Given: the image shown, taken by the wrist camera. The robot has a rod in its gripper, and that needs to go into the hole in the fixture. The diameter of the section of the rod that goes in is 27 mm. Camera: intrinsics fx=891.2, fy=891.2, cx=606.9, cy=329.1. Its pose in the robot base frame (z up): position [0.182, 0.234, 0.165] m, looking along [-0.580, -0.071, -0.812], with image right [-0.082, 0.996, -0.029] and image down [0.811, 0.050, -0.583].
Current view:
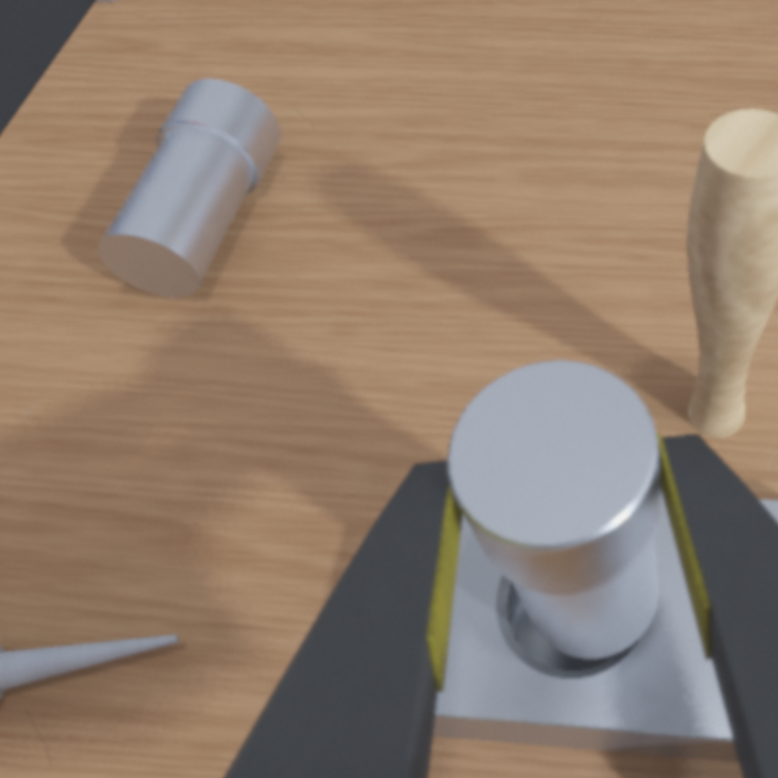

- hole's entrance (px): (573, 598)
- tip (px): (592, 589)
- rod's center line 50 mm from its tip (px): (561, 481)
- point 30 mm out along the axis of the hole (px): (563, 541)
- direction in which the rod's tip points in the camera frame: [0.08, 0.58, 0.81]
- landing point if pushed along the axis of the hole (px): (593, 596)
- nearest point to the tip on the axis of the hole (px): (572, 592)
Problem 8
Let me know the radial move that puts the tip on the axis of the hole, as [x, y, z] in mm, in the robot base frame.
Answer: [0.8, -4.0, 0.0]
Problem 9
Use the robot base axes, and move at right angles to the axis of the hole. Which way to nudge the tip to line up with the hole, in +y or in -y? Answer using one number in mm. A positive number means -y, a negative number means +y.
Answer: 4.0
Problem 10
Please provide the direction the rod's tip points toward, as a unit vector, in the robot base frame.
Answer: [-0.01, 0.06, -1.00]
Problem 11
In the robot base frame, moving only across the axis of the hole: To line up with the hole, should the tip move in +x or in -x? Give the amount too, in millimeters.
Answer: +x, 0.8 mm
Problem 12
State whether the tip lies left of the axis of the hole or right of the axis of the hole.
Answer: right
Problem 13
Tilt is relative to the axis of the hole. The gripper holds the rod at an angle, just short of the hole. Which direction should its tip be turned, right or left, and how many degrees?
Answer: Left, 3 degrees
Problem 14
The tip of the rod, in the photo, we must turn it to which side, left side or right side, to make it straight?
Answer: left
